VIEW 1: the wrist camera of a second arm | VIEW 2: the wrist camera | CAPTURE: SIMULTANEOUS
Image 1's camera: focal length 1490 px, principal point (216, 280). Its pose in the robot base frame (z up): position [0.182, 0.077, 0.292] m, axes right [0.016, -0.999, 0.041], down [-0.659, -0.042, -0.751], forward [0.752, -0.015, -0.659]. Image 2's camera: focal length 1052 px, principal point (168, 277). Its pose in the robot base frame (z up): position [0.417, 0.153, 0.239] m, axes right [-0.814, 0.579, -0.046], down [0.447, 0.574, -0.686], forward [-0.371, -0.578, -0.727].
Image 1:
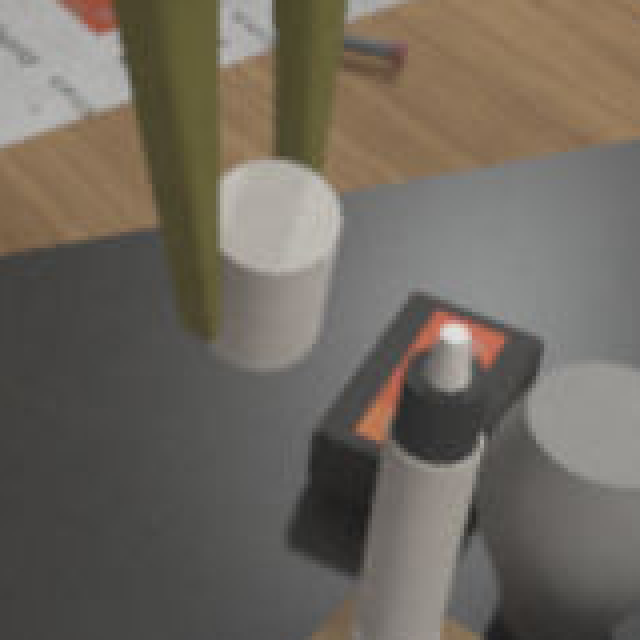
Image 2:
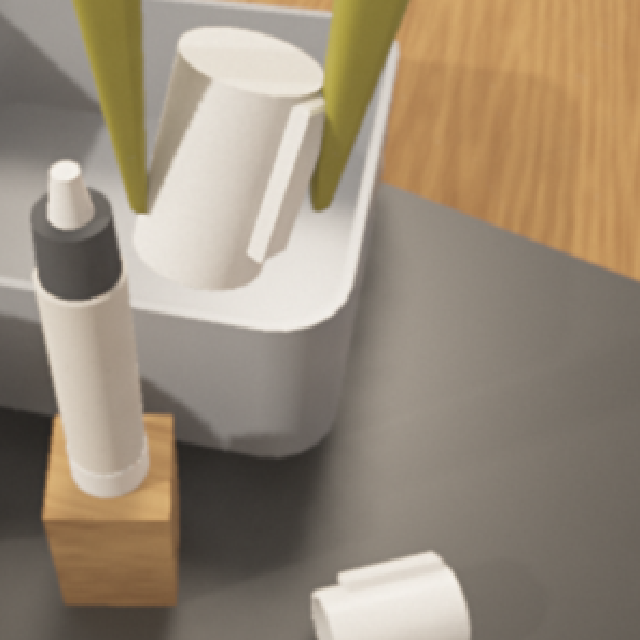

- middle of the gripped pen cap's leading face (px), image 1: (259, 318)
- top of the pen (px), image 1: (455, 333)
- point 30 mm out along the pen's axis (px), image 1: (484, 187)
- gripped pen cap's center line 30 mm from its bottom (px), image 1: (273, 215)
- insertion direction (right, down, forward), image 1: [-0.04, 0.75, 0.66]
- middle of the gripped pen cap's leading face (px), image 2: (198, 251)
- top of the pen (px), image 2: (64, 171)
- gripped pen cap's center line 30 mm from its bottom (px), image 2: (251, 61)
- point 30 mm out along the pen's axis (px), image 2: (40, 12)
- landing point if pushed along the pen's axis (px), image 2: (199, 274)
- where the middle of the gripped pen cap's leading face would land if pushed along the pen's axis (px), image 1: (258, 340)

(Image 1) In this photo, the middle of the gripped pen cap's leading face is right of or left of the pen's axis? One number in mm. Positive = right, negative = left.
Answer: -31.3

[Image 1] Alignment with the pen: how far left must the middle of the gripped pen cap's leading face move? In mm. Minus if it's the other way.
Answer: -31.3

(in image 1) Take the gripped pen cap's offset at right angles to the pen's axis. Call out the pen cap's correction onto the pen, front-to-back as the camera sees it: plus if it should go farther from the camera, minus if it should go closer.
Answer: +8.2 mm

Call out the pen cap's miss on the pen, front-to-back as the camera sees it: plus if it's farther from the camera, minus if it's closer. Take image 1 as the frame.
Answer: -8.2 mm

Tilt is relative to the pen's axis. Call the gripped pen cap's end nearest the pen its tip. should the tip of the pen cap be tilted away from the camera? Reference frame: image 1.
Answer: no

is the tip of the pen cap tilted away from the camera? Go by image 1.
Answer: yes

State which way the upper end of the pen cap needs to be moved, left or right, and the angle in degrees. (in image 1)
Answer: Left, 3 degrees

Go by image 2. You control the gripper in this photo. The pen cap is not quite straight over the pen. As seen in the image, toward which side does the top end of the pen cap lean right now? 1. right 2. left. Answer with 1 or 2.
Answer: 1

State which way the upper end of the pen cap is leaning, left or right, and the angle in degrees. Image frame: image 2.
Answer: Right, 16 degrees

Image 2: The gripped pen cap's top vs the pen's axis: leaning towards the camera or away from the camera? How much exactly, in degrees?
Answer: away, 10 degrees

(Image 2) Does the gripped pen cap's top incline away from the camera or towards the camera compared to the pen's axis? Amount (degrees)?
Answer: away, 10 degrees
